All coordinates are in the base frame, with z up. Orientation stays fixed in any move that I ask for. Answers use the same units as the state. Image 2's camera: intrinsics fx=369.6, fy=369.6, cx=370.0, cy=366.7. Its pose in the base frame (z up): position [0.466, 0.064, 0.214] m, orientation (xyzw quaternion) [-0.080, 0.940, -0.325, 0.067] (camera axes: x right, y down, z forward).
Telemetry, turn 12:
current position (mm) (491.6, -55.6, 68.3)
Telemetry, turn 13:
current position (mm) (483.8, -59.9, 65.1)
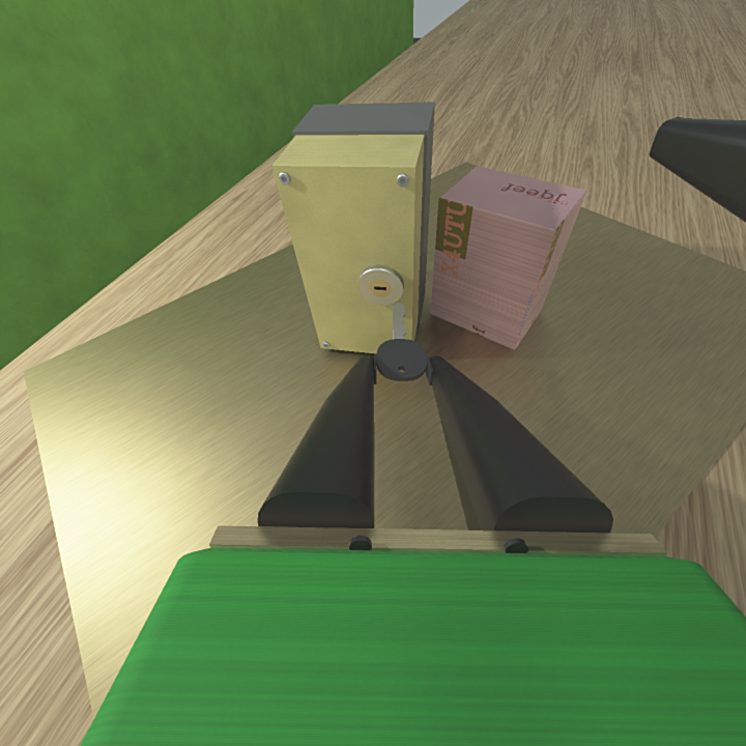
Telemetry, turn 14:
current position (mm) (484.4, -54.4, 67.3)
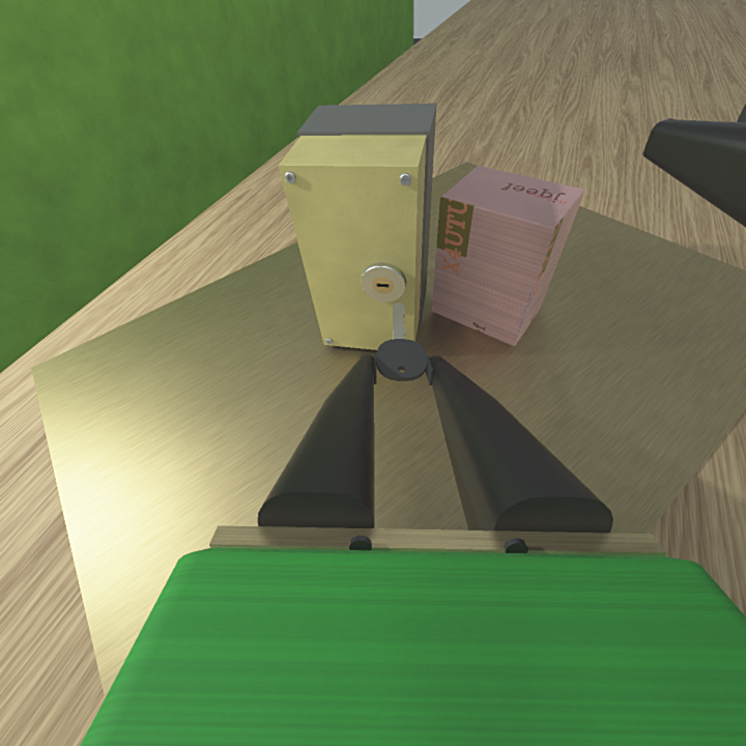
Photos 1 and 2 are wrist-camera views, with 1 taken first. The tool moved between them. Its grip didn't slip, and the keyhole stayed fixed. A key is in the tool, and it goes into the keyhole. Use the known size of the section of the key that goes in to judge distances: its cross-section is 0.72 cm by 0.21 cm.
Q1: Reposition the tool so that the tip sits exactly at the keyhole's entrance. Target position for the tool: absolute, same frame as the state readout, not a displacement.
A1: (496.2, -69.6, 67.3)

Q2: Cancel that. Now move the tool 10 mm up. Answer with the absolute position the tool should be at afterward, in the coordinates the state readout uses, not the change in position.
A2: (484.4, -54.4, 77.3)
